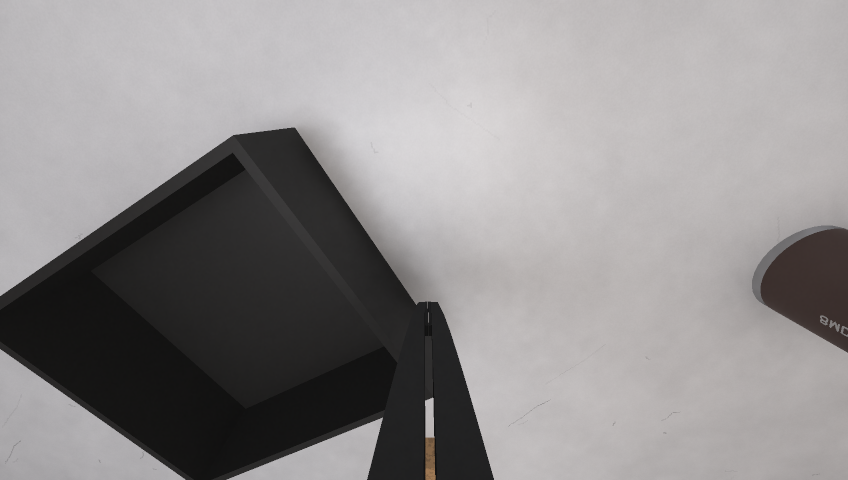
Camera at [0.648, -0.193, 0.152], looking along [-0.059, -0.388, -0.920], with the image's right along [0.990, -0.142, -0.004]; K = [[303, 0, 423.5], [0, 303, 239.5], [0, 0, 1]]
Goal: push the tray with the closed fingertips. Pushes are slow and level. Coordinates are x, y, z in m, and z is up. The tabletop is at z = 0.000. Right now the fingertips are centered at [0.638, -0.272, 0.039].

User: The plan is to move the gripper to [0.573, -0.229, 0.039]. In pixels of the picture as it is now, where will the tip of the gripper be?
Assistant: [254, 235]

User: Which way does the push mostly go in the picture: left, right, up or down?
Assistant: left

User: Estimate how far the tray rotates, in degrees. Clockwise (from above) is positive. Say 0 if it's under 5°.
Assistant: -21

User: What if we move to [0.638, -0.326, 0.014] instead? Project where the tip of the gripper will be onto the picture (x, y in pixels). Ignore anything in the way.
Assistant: [440, 356]
